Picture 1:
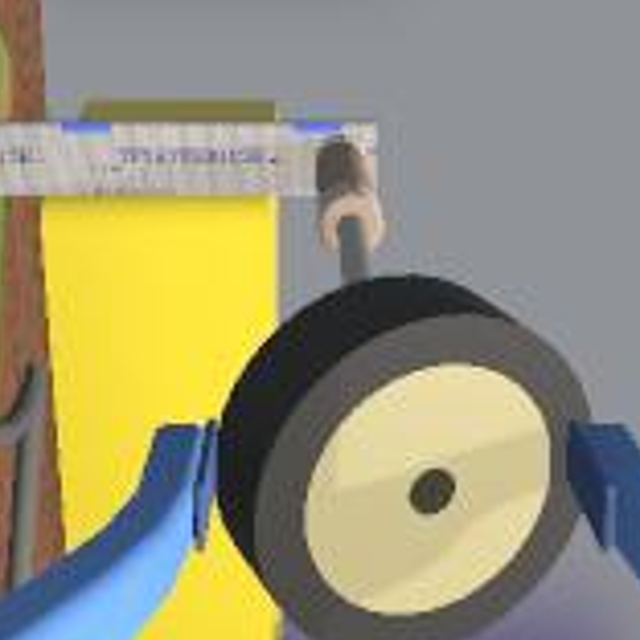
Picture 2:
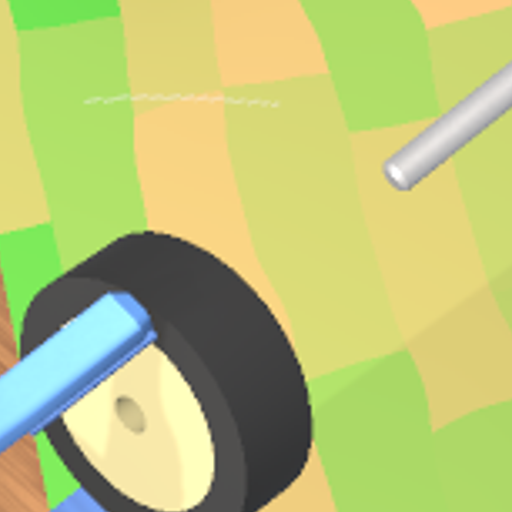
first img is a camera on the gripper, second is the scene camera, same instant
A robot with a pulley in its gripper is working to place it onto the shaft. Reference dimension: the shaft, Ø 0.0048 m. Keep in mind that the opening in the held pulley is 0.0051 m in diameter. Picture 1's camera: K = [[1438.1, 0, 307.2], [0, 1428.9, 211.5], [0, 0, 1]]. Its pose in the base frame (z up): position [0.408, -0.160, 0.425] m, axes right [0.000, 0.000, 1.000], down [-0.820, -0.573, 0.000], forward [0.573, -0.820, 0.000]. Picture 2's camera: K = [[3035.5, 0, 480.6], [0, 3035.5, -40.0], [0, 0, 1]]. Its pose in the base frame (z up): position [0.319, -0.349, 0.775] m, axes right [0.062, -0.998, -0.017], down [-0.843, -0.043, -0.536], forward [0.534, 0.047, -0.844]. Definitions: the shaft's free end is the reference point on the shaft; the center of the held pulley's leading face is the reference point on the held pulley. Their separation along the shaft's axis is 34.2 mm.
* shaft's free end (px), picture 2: (391, 179)
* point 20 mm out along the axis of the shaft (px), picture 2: (272, 275)
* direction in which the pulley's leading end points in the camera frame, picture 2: [0.61, -0.39, 0.69]
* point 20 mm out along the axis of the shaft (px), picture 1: (371, 368)
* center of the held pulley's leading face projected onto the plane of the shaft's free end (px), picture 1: (364, 347)
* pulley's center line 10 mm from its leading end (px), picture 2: (146, 402)
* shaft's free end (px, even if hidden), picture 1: (365, 322)
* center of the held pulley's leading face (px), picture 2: (201, 363)
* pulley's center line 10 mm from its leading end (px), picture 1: (419, 479)
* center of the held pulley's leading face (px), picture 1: (376, 437)
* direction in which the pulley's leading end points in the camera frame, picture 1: [-0.38, -0.28, 0.88]
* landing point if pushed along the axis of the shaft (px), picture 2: (408, 196)

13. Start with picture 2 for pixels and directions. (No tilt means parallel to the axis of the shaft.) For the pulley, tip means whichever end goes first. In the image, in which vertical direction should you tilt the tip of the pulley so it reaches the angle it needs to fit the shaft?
Up

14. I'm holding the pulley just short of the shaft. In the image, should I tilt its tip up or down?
Up

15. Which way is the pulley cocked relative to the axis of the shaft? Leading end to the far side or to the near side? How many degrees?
23 degrees to the far side

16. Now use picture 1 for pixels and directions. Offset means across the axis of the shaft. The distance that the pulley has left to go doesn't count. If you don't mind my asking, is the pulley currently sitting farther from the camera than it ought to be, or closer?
farther

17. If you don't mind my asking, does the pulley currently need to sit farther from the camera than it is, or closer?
closer
